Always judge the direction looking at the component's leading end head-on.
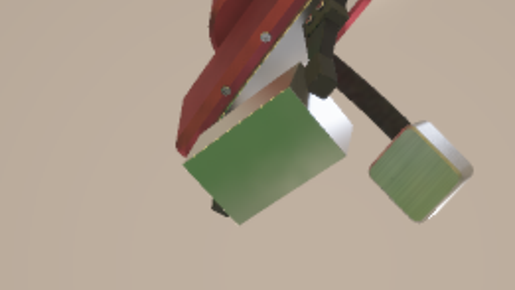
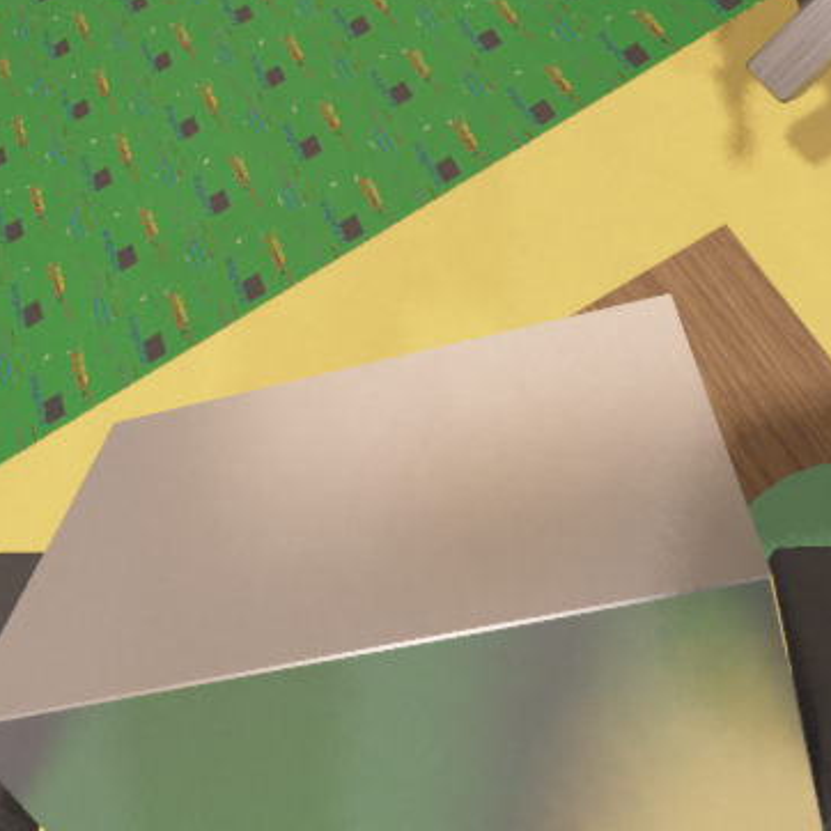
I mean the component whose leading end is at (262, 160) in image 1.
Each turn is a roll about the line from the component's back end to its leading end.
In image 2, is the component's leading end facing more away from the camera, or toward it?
Away
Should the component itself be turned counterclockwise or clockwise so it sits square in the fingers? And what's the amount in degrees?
15 degrees counterclockwise
